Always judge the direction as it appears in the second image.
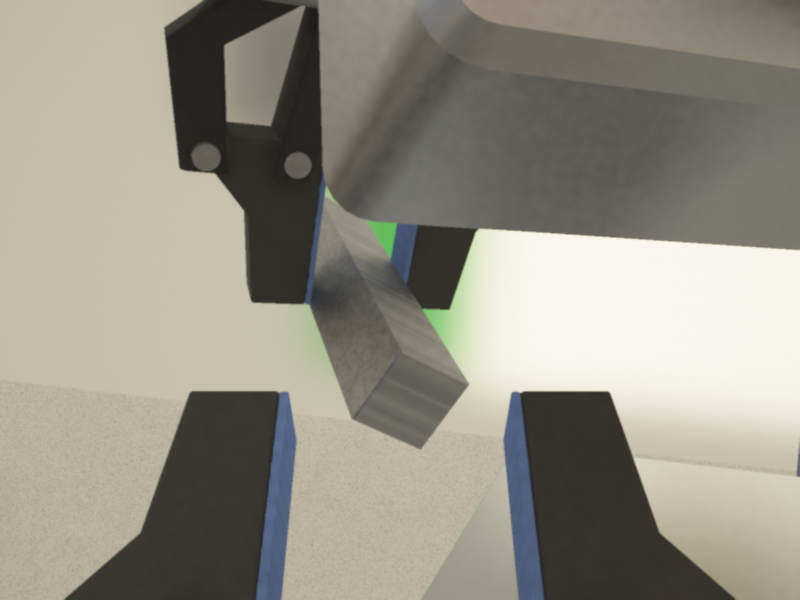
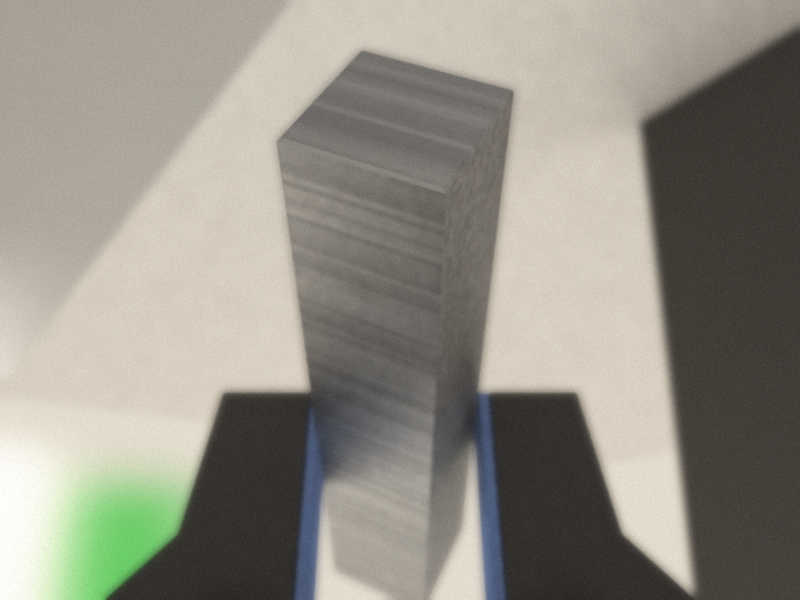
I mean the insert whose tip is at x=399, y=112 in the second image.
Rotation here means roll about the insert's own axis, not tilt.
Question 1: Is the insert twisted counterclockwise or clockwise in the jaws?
clockwise
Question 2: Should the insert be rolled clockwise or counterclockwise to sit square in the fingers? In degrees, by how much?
26° counterclockwise
